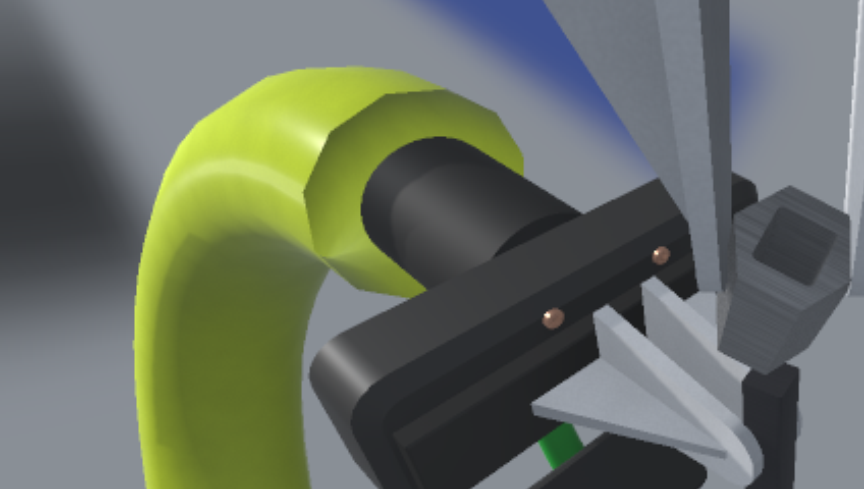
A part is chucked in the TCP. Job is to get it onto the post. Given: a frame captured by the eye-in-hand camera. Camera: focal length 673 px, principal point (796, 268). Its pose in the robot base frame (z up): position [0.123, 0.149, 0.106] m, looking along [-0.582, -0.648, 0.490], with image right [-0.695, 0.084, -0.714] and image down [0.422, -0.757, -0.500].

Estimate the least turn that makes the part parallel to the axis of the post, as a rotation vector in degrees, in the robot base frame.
[26, -1, 14]

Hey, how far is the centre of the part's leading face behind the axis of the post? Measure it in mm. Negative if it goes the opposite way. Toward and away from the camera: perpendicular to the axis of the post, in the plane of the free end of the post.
-2.1

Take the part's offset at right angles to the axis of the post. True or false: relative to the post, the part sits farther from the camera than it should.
False

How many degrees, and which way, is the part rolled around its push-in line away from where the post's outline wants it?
3.6° counterclockwise.

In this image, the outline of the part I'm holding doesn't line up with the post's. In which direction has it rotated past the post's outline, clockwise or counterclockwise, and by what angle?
Counterclockwise, 3.6°.

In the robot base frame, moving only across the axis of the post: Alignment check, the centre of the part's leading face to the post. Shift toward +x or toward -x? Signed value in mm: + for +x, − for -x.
-2.9

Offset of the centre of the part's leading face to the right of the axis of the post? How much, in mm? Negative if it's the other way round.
-2.0

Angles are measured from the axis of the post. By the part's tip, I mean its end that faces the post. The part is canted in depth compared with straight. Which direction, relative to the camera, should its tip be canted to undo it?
Toward the camera

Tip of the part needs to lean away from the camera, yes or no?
No

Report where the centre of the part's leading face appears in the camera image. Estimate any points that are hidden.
(761, 324)

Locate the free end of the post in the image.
(771, 375)

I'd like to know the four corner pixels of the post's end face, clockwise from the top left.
(762, 354), (801, 368), (781, 398), (740, 382)

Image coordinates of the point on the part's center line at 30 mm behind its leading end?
(787, 264)

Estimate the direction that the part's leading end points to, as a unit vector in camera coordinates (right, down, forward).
[-0.18, 0.39, 0.90]

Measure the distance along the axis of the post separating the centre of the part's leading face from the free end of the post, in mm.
16.4 mm

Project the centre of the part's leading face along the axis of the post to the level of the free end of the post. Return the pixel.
(761, 382)

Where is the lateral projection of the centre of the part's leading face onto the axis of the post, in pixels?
(772, 317)

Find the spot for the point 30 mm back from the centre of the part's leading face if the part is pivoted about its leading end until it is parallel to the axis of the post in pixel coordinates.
(761, 192)

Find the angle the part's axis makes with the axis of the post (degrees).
30.0°
